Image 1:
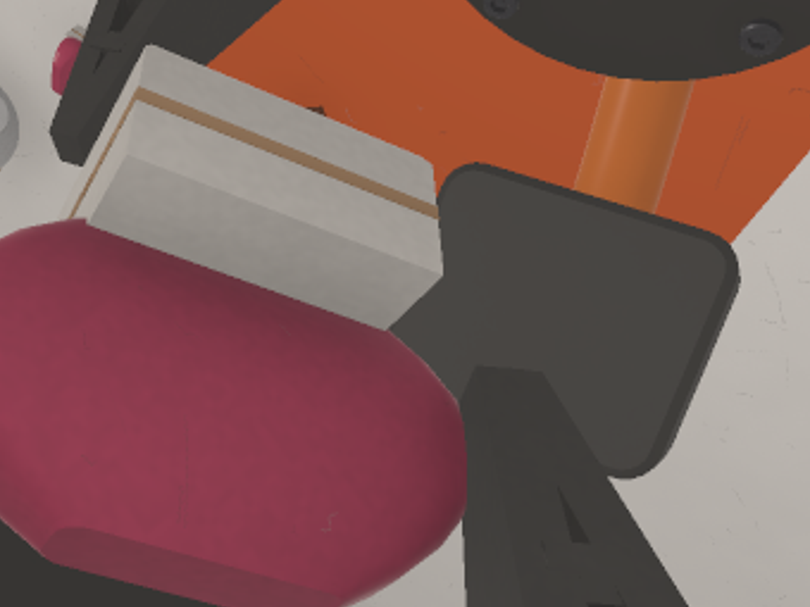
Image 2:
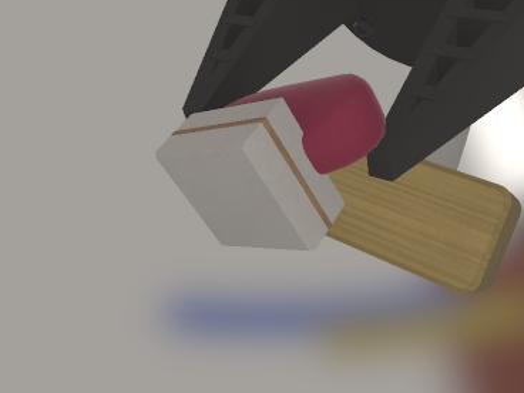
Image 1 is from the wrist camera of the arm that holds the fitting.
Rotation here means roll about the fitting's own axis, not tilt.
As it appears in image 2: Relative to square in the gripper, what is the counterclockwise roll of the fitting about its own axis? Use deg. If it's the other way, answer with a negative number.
22
